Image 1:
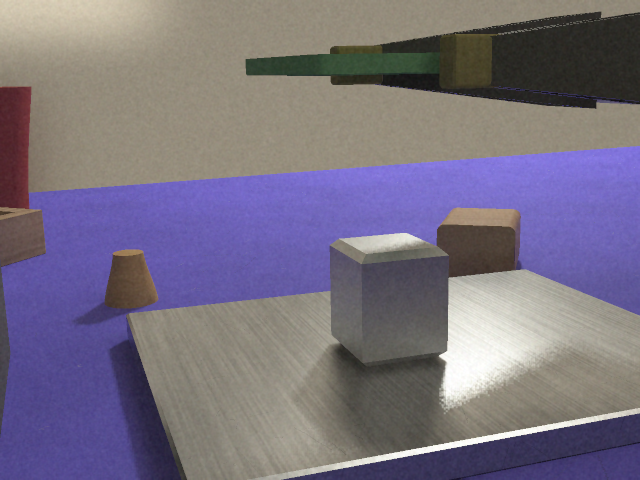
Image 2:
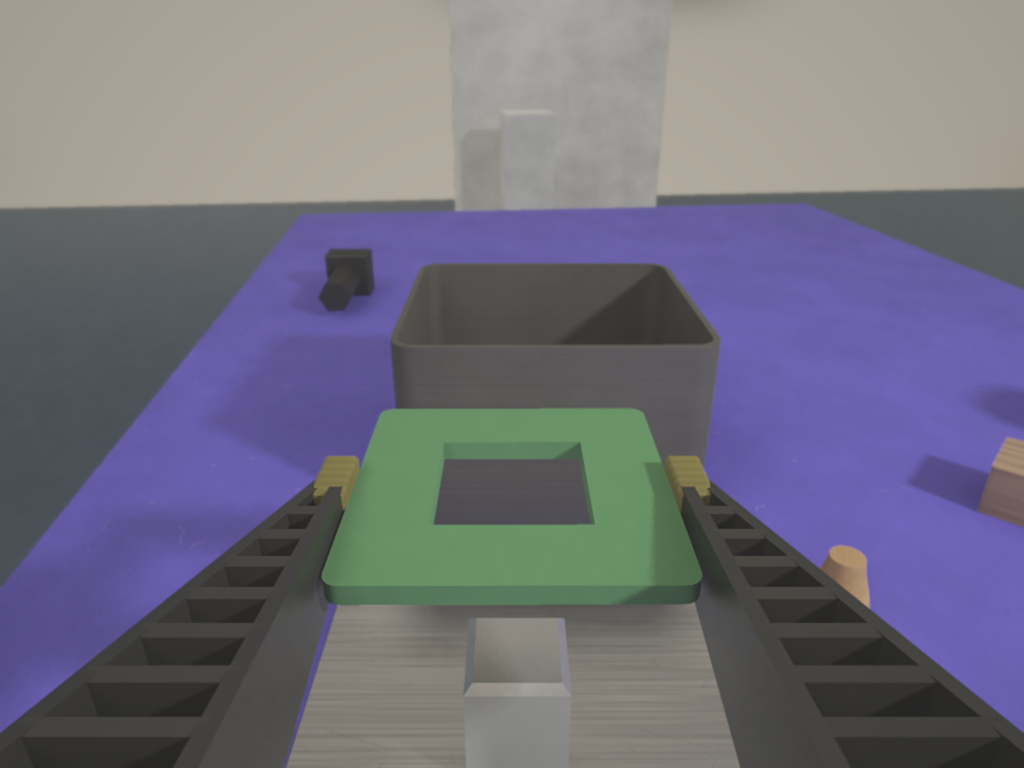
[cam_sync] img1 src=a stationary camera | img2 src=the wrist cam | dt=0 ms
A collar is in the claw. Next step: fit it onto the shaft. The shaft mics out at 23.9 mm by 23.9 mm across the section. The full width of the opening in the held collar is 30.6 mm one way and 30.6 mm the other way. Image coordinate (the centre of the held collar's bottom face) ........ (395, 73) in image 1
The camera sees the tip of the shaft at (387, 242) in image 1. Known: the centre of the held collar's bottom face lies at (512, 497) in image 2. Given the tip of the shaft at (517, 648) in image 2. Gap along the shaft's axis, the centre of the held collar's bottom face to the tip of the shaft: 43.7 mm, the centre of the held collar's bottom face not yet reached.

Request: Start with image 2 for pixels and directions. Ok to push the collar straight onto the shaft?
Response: Yes. It's lined up and straight, so push it straight on.
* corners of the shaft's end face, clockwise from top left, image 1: (338, 238), (406, 232), (438, 246), (366, 253)
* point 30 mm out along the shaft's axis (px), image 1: (386, 128)
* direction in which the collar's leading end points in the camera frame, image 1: [0.02, 0.98, 0.22]
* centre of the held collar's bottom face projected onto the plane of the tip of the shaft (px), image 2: (512, 655)
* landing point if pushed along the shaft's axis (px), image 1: (395, 242)
